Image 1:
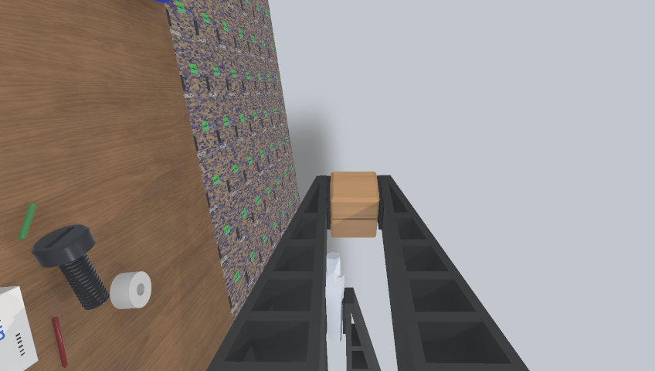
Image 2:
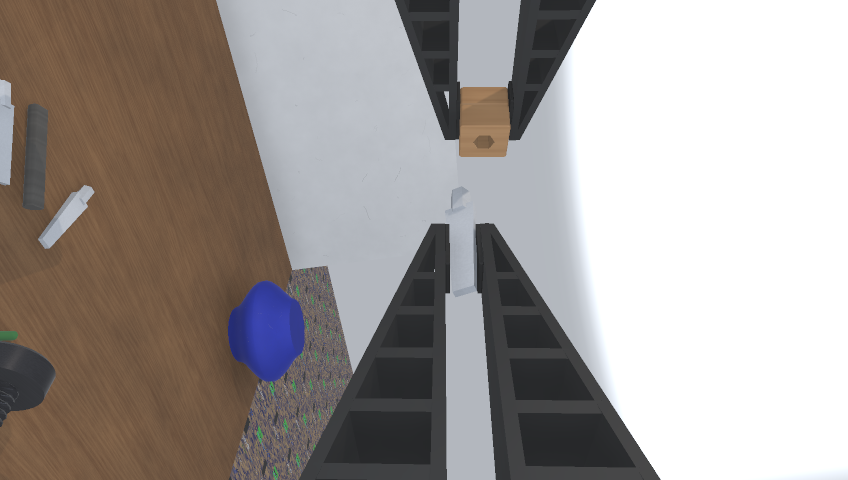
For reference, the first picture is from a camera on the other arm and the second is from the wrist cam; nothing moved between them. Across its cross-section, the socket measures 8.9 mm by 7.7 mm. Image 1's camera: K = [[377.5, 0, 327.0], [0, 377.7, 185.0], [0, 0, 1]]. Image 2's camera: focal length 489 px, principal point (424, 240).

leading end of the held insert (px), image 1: (332, 255)
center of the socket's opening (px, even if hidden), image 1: (353, 222)
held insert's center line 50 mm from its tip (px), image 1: (334, 332)
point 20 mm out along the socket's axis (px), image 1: (352, 249)
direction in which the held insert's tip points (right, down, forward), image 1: [-0.03, -0.93, -0.36]
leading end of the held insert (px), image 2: (460, 194)
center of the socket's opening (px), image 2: (483, 142)
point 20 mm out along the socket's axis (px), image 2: (485, 180)
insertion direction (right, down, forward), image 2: [0.04, -0.85, 0.53]
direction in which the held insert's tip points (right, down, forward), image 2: [0.04, -0.61, 0.80]
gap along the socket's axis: 26 mm
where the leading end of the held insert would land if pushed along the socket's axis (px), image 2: (460, 144)
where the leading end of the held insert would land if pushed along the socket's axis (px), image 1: (331, 220)
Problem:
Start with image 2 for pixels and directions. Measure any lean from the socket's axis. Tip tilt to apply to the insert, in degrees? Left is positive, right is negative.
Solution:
-1.9°
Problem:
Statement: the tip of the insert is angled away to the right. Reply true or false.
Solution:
false
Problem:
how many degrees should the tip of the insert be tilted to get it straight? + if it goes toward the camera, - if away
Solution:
+20.9°
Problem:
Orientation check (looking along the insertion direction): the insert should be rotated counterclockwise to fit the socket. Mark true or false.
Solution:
False
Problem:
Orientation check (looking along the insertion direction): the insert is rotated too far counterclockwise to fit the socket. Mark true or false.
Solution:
True
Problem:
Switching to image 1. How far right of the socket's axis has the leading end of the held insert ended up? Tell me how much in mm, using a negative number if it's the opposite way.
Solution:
-10
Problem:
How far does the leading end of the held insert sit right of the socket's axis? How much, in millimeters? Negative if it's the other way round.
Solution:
-10
